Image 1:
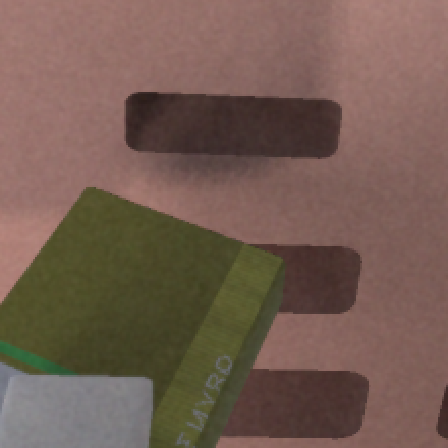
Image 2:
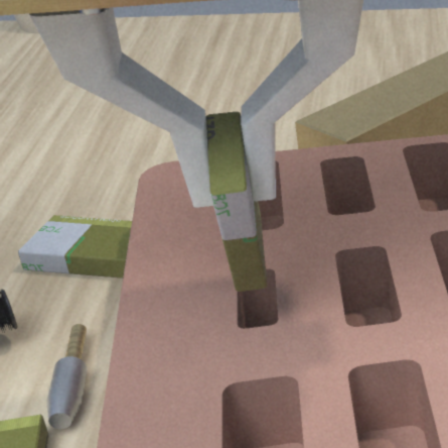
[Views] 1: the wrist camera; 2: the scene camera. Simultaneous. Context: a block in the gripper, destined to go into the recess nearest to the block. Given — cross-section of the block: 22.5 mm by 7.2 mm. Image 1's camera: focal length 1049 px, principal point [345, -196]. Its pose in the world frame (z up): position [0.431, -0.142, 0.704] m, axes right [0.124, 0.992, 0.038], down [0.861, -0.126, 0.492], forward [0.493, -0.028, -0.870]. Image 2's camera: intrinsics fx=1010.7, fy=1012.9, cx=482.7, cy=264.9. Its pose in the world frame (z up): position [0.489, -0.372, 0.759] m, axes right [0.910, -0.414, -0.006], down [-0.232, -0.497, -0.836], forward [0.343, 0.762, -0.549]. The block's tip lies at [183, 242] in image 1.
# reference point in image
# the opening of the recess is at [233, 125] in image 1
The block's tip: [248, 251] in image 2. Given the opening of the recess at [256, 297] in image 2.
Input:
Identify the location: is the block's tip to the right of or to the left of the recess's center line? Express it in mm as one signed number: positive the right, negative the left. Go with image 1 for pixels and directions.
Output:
-4.2

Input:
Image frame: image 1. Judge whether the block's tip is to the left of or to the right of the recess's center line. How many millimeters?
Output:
left, 4.2 mm

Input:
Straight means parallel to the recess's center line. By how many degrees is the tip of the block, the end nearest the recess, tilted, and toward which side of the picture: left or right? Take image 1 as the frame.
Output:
21° to the right

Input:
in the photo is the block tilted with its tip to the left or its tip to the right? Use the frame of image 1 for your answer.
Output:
right
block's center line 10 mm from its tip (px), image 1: [135, 324]
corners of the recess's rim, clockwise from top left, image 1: [124, 90], [344, 99], [336, 159], [125, 151]
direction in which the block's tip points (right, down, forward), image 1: [0.33, -0.42, 0.85]
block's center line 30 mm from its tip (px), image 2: [229, 167]
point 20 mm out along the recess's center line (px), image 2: [245, 228]
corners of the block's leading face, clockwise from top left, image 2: [230, 216], [260, 212], [267, 288], [235, 293]
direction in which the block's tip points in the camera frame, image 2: [-0.05, 0.58, 0.81]
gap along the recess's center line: 16.0 mm
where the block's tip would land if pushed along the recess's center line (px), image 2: [257, 307]
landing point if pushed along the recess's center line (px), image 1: [197, 124]
